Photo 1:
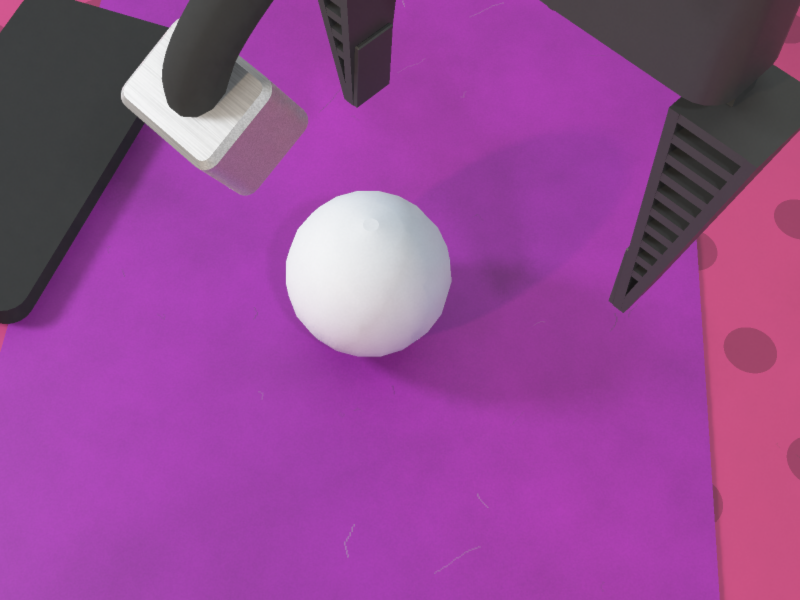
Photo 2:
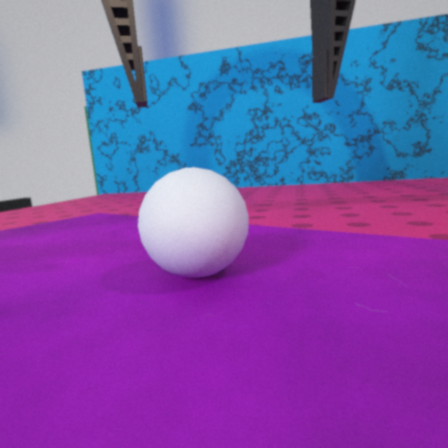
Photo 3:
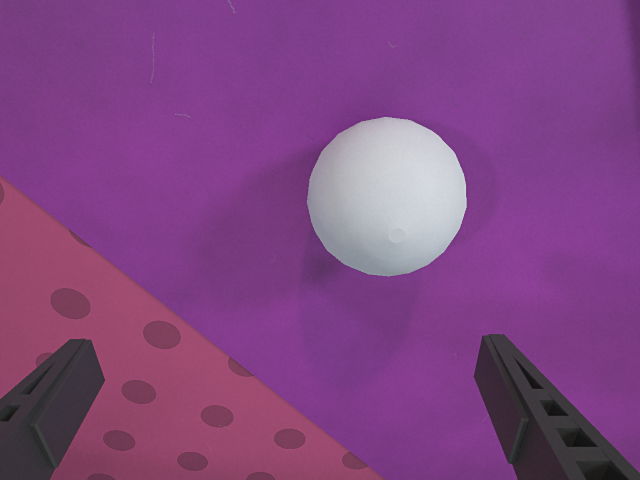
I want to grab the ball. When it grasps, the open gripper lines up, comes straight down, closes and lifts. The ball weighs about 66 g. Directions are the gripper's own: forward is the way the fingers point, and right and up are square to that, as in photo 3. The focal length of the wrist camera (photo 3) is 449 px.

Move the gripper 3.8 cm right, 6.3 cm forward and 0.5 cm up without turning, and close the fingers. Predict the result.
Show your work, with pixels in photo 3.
Open fingertips: (259, 232) and (526, 229)
Their height above the table: 3.3 cm
Way in: clear.
The fingers overlap it by 2.6 cm from their tips.
Width at the pads: 5.7 cm
Once gripped, the pads press on it about 15° from head-on.
Weight: about 66 g
Center of mass: (385, 198), 1.3 cm horizontally from the middle of where it's gripped
The pads can hold that.
Answer: It's held firmly, and lifts cleanly.
